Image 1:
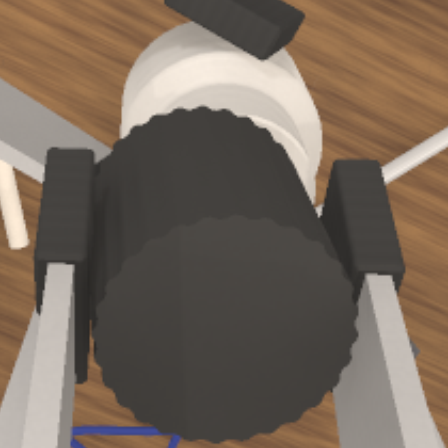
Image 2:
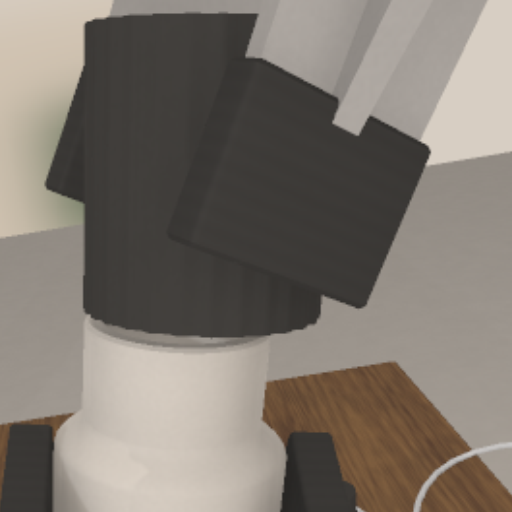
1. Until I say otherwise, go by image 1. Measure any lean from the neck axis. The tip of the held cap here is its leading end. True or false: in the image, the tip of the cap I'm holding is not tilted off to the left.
False
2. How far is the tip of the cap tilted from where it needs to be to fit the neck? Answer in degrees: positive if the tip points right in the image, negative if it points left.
-3°
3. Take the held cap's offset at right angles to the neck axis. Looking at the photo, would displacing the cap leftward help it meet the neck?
No
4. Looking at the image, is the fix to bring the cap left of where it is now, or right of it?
The fix is to bring it right.
